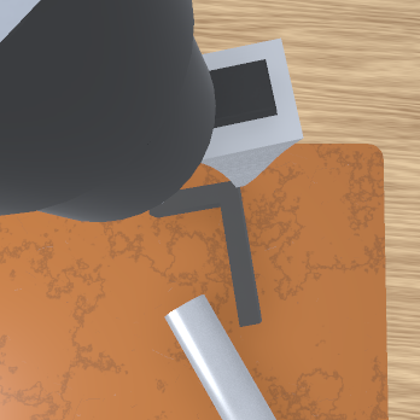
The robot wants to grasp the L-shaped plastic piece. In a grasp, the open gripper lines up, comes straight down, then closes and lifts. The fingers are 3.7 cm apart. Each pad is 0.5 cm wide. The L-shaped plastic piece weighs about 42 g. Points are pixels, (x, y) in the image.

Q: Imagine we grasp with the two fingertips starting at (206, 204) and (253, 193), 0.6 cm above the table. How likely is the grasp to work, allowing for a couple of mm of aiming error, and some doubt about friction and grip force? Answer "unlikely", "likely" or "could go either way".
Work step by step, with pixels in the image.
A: Way in: a finger hits the L-shaped plastic piece at (204, 204).
Answer: unlikely
